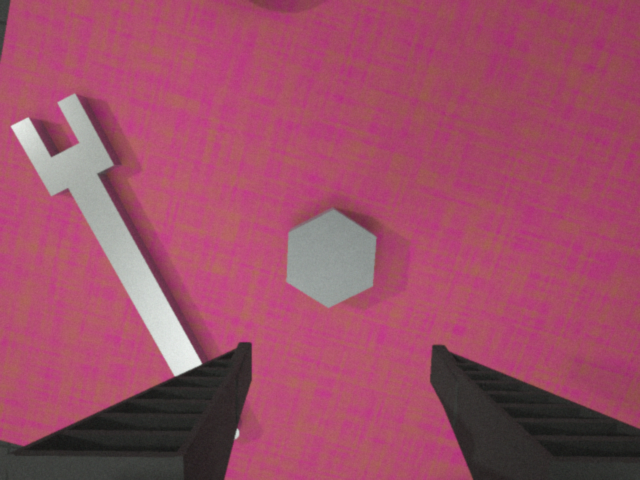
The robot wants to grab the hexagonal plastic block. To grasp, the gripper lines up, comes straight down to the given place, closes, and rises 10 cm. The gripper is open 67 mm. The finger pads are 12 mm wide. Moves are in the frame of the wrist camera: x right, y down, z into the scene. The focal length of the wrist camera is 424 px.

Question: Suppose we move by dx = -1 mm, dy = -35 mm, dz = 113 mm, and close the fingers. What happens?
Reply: It's held firmly, and lifts cleanly.
